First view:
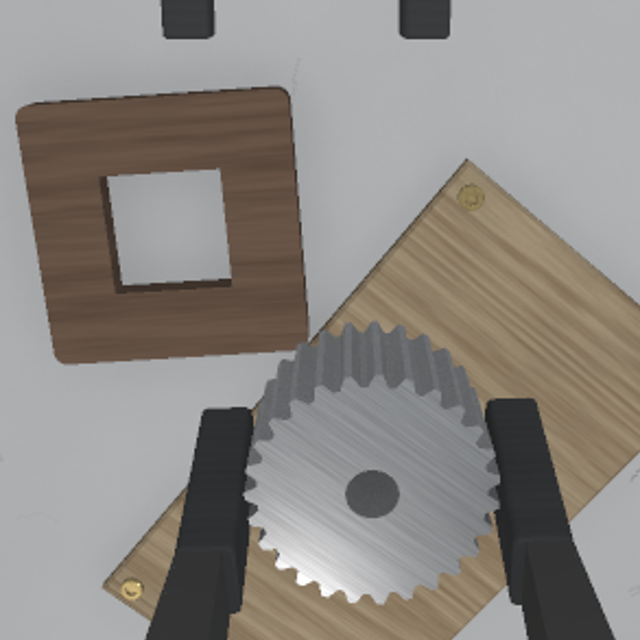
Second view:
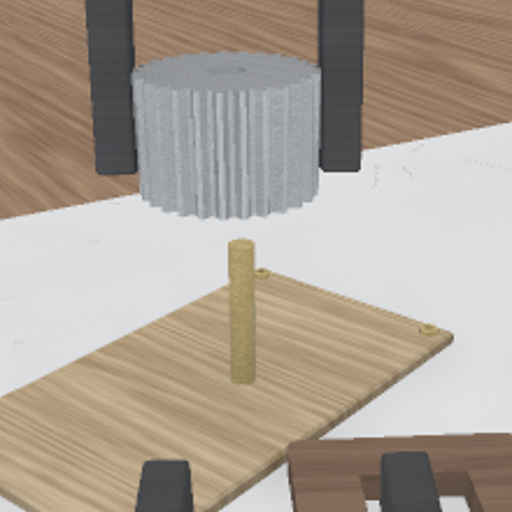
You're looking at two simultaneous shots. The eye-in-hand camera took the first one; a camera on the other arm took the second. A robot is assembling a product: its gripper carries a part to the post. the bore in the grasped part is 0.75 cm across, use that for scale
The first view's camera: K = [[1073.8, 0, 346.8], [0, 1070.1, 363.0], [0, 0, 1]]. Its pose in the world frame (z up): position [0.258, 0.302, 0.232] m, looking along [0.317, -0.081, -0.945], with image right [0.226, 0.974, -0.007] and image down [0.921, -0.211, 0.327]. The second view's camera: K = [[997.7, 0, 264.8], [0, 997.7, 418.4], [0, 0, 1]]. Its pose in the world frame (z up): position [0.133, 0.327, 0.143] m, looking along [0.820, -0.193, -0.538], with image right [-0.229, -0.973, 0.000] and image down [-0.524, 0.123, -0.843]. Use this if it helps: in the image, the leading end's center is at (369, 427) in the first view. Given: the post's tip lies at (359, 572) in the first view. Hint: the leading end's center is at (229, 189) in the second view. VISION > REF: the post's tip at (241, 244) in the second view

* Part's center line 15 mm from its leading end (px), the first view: (371, 468)
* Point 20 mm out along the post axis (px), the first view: (359, 628)
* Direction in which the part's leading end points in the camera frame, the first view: [0.00, -0.35, 0.94]
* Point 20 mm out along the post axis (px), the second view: (240, 166)
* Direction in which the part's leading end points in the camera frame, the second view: [0.01, 0.86, 0.52]
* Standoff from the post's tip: 29.8 mm
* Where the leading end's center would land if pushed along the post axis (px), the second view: (232, 322)
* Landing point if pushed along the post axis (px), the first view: (367, 365)
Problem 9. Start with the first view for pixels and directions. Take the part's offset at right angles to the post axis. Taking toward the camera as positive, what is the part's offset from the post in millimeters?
43.5 mm
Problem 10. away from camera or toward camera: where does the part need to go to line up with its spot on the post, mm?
away from camera, 43.5 mm
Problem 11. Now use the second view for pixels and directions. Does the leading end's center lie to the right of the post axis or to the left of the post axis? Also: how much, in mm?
Left, 2.5 mm
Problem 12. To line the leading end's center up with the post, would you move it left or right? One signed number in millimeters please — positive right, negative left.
+2.5
